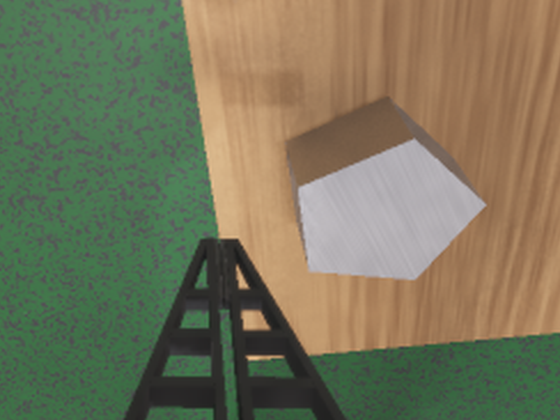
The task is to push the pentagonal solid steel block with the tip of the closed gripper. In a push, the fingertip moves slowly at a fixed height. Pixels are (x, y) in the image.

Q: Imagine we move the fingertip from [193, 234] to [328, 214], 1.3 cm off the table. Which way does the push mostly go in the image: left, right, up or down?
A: right

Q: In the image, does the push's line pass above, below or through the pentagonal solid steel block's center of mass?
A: Below it

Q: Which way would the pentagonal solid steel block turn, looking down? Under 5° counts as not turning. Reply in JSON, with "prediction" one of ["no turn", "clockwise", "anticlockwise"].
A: {"prediction": "anticlockwise"}
